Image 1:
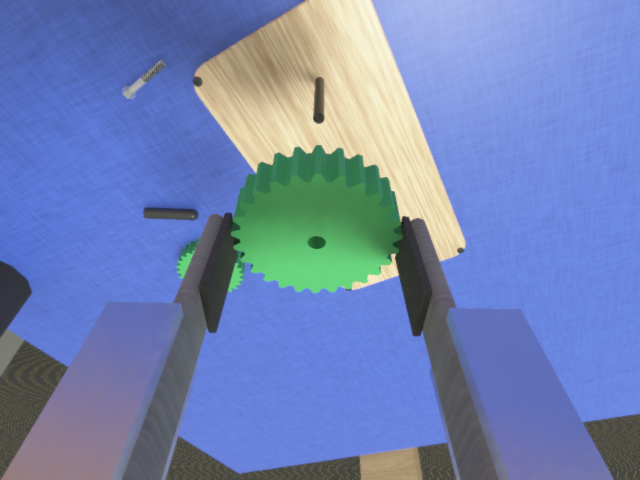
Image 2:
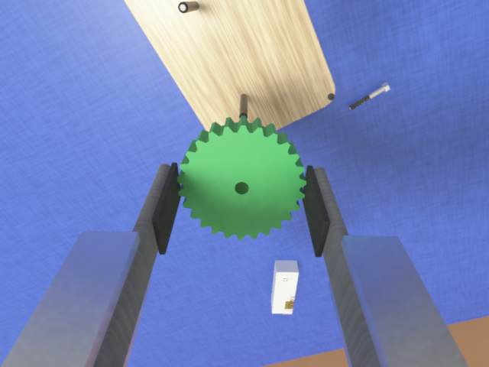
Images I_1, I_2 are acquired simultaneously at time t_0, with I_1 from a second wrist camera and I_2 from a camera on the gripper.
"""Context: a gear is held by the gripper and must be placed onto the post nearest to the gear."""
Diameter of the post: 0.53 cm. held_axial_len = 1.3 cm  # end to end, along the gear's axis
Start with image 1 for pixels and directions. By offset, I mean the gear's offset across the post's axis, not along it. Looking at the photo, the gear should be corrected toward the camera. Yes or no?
No

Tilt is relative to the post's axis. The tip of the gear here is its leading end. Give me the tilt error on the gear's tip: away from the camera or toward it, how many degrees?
Toward the camera, 4°

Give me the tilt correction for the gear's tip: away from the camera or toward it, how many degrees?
Away from the camera, 4°

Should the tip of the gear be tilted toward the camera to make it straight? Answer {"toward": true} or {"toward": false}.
{"toward": false}
